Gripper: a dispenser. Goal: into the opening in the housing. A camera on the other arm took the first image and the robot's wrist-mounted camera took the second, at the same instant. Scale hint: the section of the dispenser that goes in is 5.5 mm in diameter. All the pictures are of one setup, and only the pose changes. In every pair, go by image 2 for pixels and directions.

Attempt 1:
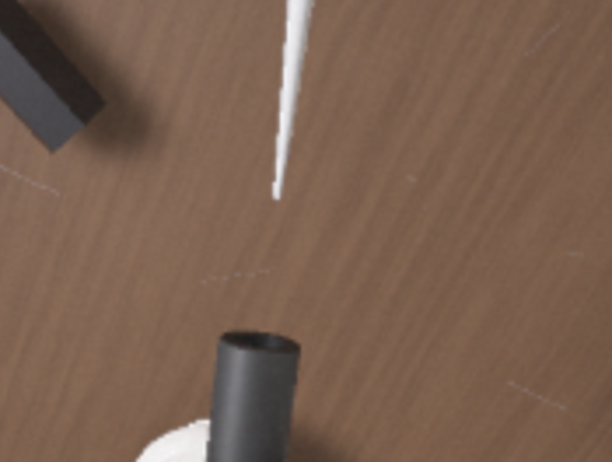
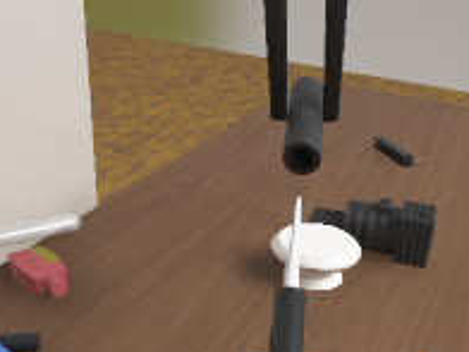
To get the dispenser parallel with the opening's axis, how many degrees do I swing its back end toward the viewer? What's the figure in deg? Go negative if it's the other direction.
0.0
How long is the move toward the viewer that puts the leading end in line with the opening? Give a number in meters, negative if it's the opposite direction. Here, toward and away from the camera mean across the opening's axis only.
0.000
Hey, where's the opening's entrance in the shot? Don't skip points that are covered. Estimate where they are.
(301, 159)
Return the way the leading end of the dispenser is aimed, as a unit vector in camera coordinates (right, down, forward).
[0.04, -0.71, 0.71]

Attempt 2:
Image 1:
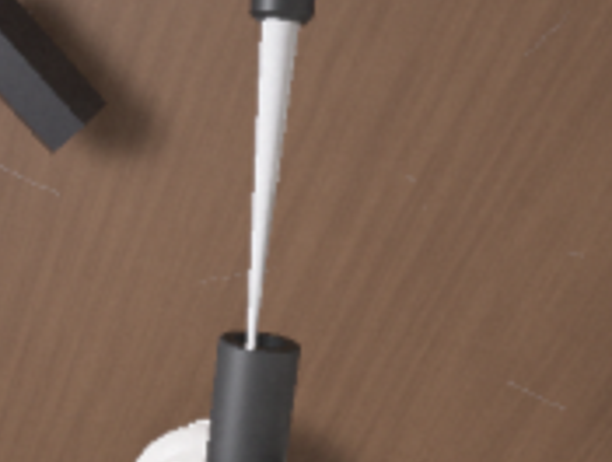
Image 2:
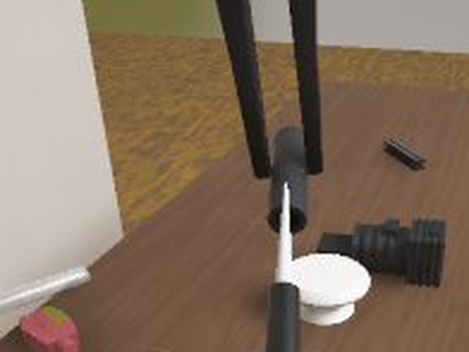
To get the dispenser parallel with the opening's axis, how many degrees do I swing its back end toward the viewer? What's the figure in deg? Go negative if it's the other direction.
+2.5
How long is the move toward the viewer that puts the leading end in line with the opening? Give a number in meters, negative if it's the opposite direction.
-0.019
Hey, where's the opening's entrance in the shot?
(287, 220)
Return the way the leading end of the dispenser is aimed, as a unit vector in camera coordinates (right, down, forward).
[-0.01, -0.76, 0.65]
